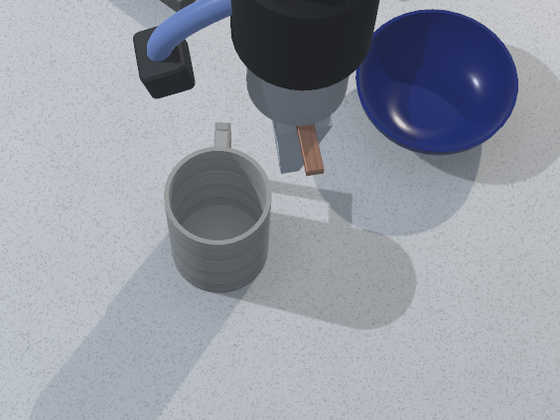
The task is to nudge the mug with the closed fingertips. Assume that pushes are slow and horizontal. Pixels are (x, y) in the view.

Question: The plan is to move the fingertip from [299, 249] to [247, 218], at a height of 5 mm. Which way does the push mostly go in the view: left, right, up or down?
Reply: left

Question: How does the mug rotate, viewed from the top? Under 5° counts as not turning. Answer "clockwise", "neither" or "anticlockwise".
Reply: anticlockwise
